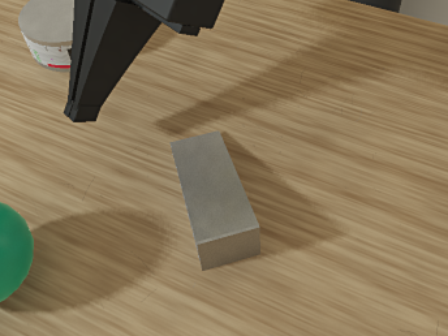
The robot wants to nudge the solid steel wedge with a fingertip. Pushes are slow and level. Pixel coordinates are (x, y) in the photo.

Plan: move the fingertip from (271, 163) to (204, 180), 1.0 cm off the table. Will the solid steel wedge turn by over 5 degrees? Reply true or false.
true
